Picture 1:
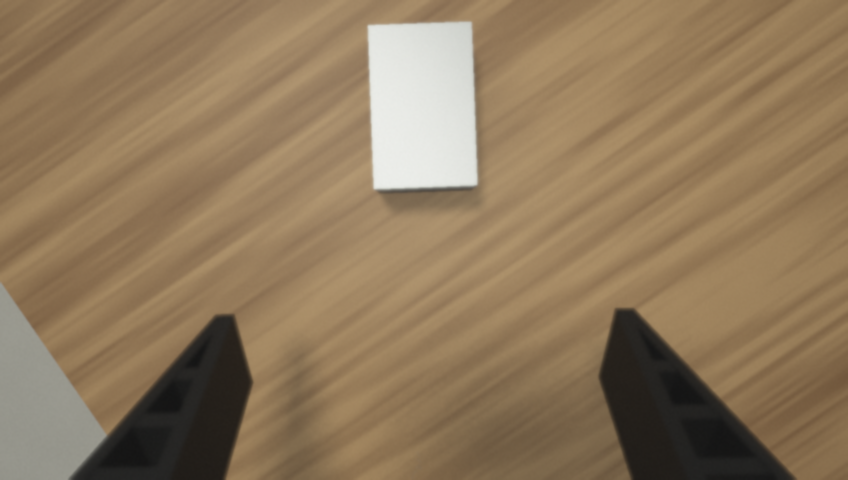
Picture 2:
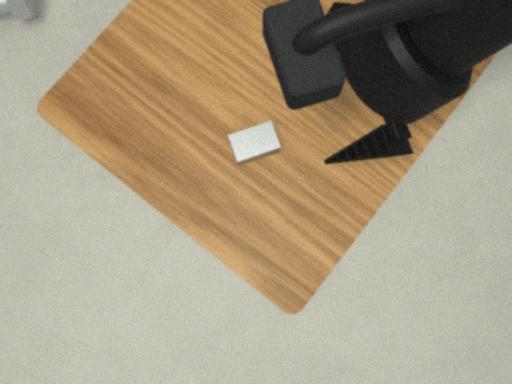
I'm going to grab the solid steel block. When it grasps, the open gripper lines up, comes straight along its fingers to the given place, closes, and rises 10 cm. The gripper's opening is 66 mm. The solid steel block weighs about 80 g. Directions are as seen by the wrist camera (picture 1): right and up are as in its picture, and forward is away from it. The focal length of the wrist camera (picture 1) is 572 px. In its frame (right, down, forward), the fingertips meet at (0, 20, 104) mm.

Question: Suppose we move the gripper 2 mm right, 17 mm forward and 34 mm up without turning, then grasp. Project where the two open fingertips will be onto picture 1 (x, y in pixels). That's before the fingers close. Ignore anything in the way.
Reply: (277, 176) and (588, 171)

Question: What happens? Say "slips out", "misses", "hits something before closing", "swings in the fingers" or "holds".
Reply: holds
